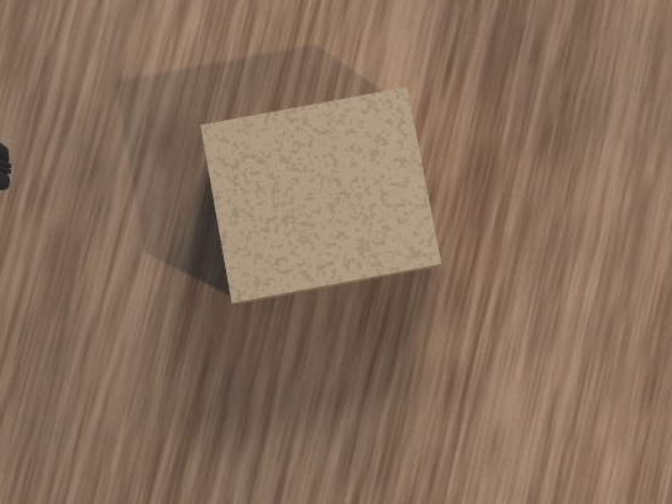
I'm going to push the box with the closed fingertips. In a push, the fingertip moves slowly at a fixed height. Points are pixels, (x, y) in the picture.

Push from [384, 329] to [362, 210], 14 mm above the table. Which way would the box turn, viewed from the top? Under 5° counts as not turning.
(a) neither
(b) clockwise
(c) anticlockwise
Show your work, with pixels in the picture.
In the picture, it goes mostly up.
The center of mass is at [322, 198].
The push's line passes right of the center of mass.
Pushing up, right of the center of mass, turns it counterclockwise.
Answer: c
